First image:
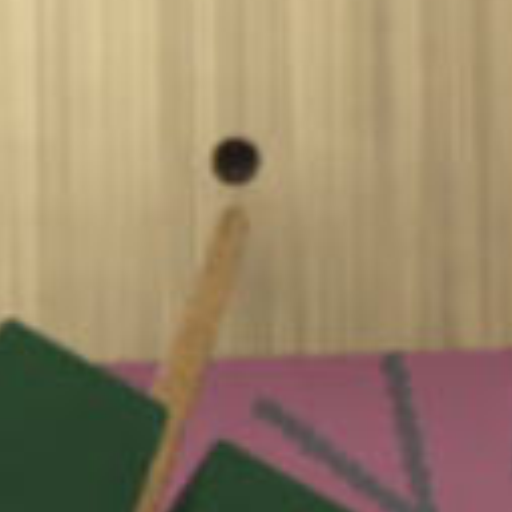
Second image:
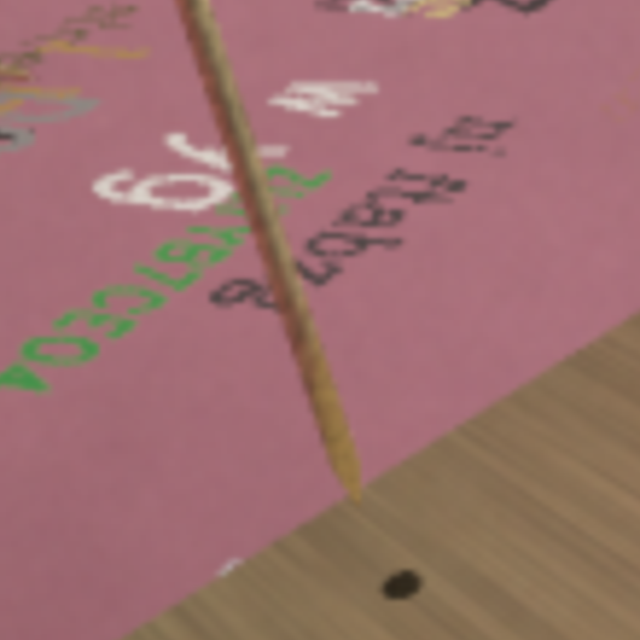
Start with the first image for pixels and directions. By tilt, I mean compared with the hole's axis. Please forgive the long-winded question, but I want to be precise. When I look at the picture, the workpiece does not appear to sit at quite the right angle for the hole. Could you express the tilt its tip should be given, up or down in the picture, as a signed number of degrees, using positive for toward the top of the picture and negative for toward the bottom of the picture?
-13°
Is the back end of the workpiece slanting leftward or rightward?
It slants leftward.
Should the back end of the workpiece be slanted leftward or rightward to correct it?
It should be slanted rightward.
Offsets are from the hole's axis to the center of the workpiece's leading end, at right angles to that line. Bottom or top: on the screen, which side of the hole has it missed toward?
bottom
